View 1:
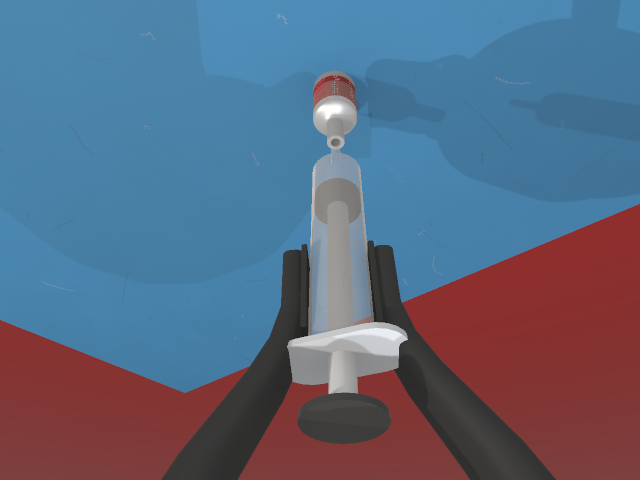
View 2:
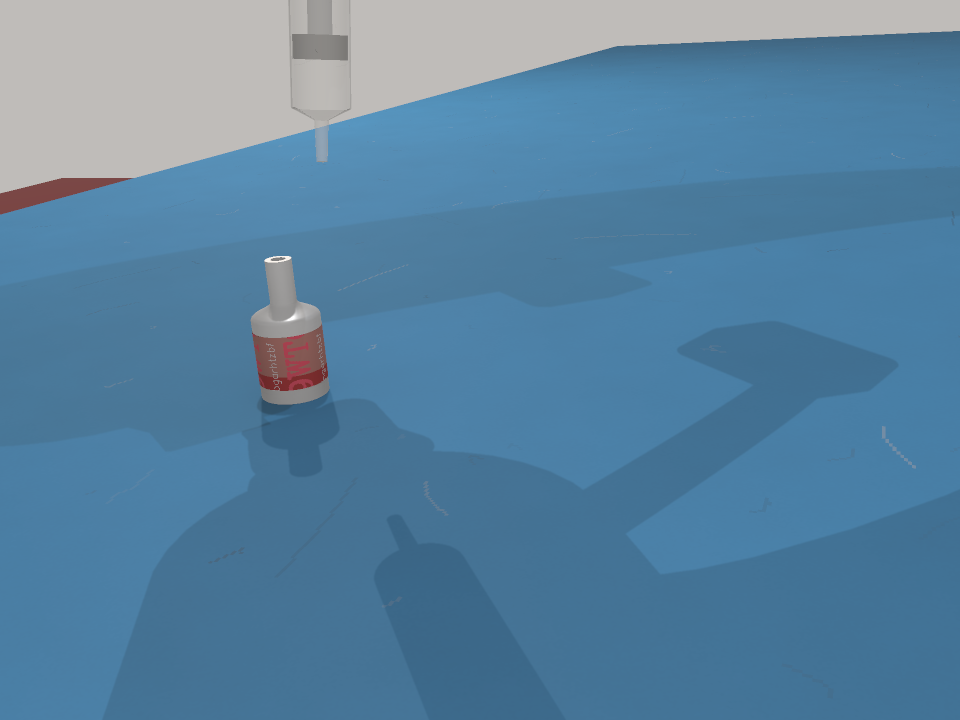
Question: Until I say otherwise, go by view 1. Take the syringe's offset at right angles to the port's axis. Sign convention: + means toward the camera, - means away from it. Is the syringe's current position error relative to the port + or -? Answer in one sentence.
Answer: The error is +.
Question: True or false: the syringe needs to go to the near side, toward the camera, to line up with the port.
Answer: False
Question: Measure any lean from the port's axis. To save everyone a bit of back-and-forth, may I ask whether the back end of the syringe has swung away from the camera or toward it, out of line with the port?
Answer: Toward
